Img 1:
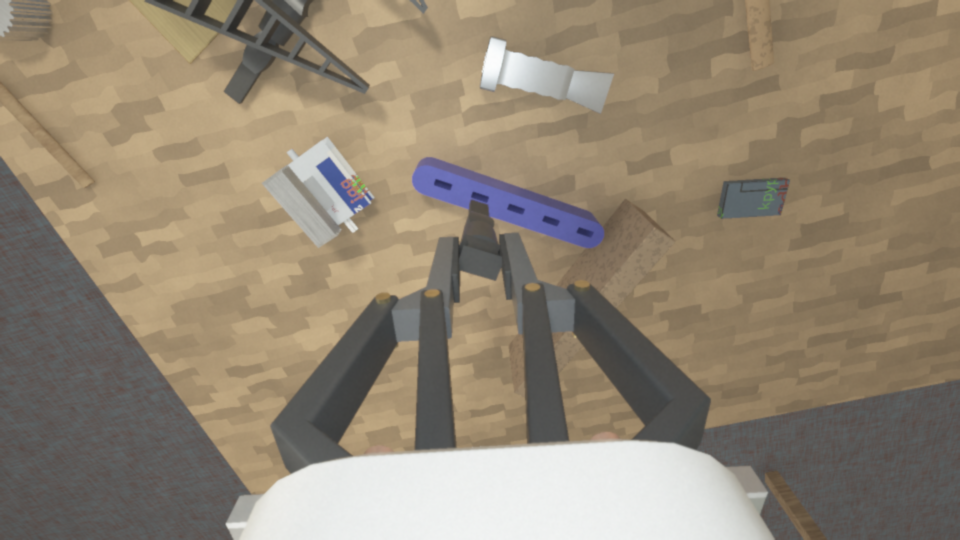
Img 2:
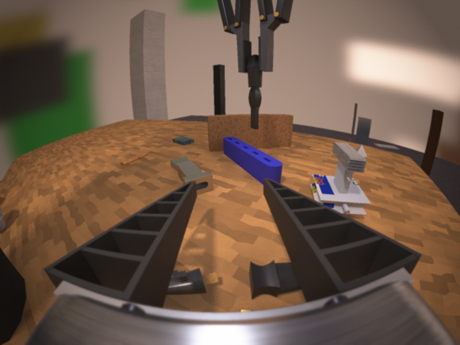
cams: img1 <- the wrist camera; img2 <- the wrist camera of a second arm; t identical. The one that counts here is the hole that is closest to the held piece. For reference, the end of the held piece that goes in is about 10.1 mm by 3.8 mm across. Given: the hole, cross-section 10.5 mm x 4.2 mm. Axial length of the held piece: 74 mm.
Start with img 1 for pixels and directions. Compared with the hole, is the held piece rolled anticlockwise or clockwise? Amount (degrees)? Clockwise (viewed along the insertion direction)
1 deg anticlockwise
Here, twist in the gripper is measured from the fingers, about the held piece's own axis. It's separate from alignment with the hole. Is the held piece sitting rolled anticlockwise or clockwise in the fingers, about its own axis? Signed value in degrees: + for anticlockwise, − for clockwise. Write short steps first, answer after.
Across its tip, its midline runs from (470, 202) to (487, 207)
Square in the fingers, that would run from (469, 205) to (487, 204)
So it's rolled about 21° clockwise
Answer: -21
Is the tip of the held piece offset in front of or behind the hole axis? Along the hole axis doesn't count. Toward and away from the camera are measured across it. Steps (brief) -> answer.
Img 1: tip at (478, 204), hole at (480, 197)
Img 2: tip at (254, 128), hole at (255, 152)
Let g be the gap along the axis, d the offset away from img 1's camera, and s the offset to the right in img 1
s ≈ -1.0 mm
In img 1 it looks 4.0 mm out along the axis: 0.3 g + 0.96 d + 0.01 s = 4.0
In img 2 it looks 25.1 mm out along the axis: 0.95 g + 0.26 d + 0.19 s = 25.1
Solving: g = 27.9 mm, d = -4.5 mm
Answer: In front
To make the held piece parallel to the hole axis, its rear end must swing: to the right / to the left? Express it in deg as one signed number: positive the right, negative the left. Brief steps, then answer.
Tip at (478, 204)
50 mm back along its center line: (479, 240)
If it were straight, that would be at (480, 241)
The difference has a component of 0.9 px to the left
At about 2.31 px/mm, that's 0.9 / 2.31 = 0.4 mm
Its rear end leans asin(0.4 / 50) = 0° that way
Answer: 0
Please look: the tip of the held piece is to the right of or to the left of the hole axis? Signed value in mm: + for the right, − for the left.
-1.0
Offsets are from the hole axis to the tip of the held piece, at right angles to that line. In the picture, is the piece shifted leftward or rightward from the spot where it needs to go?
It's shifted leftward.
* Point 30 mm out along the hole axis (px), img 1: (481, 214)
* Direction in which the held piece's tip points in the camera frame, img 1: [-0.01, -0.44, 0.90]
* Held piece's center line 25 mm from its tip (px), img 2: (254, 104)
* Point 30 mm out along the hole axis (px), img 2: (256, 125)
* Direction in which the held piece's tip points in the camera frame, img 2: [0.01, 0.90, 0.43]
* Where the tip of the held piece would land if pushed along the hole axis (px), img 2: (253, 154)
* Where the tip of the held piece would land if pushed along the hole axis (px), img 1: (478, 189)
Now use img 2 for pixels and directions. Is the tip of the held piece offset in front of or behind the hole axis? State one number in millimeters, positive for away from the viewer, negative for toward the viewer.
-4.2
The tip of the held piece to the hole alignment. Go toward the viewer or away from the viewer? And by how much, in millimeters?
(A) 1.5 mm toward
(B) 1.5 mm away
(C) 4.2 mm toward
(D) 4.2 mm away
D
